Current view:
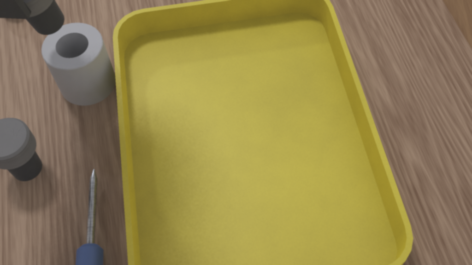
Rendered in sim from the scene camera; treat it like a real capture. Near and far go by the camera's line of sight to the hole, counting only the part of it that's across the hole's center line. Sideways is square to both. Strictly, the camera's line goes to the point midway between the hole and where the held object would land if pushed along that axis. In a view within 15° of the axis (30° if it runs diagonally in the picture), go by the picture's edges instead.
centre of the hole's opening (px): (72, 45)
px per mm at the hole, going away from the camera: 1.6
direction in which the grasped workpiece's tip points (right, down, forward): [0.09, 0.37, 0.93]
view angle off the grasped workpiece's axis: 40.5 deg
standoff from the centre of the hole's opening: 16.7 mm
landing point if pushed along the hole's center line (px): (60, 45)
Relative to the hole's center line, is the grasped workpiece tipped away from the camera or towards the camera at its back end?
towards
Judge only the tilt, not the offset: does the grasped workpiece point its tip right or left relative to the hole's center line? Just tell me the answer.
right
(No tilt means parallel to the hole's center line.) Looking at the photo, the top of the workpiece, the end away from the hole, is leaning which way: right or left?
left
